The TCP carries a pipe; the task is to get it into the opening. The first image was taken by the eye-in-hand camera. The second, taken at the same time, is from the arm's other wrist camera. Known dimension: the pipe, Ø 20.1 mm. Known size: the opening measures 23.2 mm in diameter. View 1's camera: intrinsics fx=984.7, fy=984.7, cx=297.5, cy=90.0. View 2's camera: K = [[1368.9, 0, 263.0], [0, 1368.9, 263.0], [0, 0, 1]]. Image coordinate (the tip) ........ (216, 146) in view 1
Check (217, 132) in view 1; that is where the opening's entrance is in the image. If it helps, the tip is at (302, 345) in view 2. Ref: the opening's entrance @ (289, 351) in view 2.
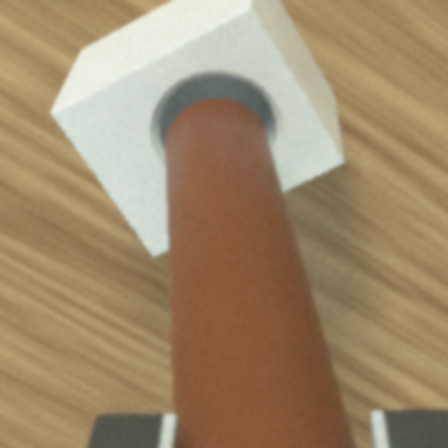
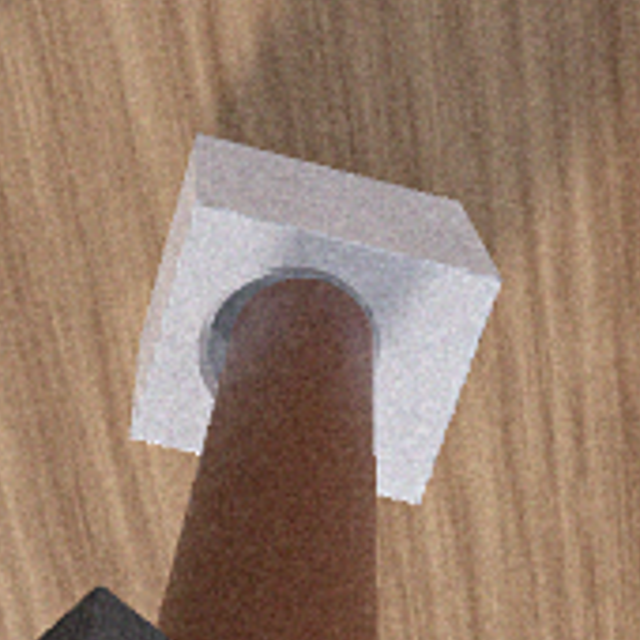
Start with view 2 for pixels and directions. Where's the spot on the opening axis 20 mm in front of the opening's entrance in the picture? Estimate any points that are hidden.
(298, 416)

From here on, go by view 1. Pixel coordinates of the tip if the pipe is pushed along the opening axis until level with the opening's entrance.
(217, 143)

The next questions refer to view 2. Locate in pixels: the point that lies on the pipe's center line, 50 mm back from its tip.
(281, 519)

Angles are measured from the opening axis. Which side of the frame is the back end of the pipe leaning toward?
Left

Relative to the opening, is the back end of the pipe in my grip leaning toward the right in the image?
No

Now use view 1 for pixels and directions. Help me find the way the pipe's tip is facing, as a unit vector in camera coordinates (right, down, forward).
[-0.14, -0.34, 0.93]

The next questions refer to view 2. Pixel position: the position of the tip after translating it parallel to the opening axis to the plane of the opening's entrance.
(301, 341)

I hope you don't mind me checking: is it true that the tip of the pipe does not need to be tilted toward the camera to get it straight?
No

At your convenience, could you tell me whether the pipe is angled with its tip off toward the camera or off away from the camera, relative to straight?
Away

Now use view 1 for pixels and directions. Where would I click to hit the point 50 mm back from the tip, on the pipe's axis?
(237, 280)

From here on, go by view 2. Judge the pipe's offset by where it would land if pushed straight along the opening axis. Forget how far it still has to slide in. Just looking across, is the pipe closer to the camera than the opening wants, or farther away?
closer
